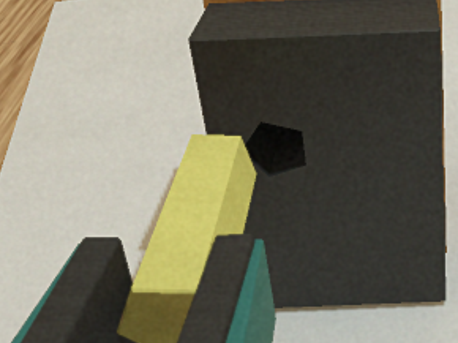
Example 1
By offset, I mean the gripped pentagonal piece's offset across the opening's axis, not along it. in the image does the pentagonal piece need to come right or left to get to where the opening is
right
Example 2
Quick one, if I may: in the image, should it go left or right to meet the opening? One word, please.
right
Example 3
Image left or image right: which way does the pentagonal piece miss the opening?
Image left
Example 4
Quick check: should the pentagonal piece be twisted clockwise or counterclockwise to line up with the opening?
clockwise
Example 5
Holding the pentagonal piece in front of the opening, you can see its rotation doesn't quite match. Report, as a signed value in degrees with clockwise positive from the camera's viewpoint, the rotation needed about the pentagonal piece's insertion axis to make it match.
+11 degrees
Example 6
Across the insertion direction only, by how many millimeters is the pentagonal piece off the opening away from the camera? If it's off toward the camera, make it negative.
-9 mm
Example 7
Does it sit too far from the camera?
No.
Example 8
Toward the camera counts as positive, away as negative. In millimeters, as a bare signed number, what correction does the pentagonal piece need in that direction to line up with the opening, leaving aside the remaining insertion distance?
-9
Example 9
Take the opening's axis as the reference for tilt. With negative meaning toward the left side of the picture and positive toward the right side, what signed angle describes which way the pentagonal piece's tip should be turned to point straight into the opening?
+2°
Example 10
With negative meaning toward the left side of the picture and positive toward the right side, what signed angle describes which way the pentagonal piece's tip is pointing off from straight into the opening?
-2°
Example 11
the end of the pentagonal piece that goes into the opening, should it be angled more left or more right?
right
